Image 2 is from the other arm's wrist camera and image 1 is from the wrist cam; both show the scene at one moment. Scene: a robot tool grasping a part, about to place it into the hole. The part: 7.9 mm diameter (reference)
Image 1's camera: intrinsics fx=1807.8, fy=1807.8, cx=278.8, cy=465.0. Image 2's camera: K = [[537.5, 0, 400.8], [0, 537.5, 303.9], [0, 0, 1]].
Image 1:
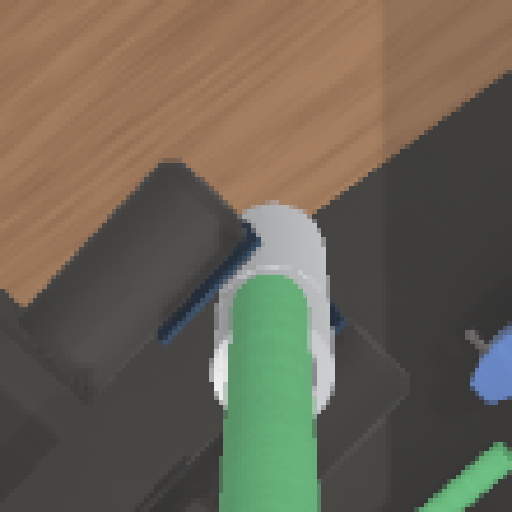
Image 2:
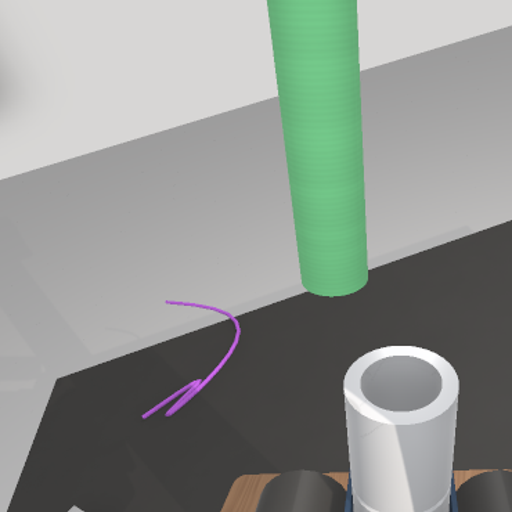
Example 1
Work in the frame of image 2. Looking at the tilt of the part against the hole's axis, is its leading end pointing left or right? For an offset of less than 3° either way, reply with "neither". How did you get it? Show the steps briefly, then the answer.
Leading end at (335, 278)
20 mm back along its center line: (320, 103)
If it were straight, that would be at (320, 103)
The difference has a component of 0.0 px left
At about 10.3 px/mm, that's 0.0 / 10.3 = 0.0 mm
Its rear end leans asin(0.0 / 20) = 0° that way
=> neither
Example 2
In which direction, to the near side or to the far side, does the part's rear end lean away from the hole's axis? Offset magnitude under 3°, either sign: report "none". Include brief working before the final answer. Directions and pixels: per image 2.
Leading end at (335, 278)
20 mm back along its center line: (320, 103)
If it were straight, that would be at (320, 103)
The difference has a component of 0.0 px to the near side
At about 2.68 px/mm, that's 0.0 / 2.68 = 0.0 mm
Its rear end leans asin(0.0 / 20) = 0° that way
=> none
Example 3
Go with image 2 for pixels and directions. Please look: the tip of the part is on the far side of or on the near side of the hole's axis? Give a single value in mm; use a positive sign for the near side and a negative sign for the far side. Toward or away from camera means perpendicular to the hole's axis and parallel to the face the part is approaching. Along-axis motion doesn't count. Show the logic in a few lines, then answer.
Image 2: leading end at (335, 278), hole at (401, 381)
Image 1: leading end at (269, 310), hole at (273, 374)
Let g be the gap along the axis, d the offset away from image 2's camera, and s the offset to the right in image 2
s ≈ -7.3 mm
In image 2 it looks 12.2 mm out along the axis: 0.74 g + 0.68 d + 0.05 s = 12.2
In image 1 it looks -6.5 mm out along the axis: 0.37 g - 0.71 d + 0.6 s = -6.5
Solving: g = 9.6 mm, d = 8.0 mm
=> -8.0
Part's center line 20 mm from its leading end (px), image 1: (269, 383)
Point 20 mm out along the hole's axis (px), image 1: (273, 448)
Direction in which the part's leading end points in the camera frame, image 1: [0.00, -0.41, 0.91]
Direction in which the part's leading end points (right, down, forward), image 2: [0.00, 0.82, 0.57]
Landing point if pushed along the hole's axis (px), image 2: (340, 342)
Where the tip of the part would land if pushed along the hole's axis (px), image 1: (270, 279)
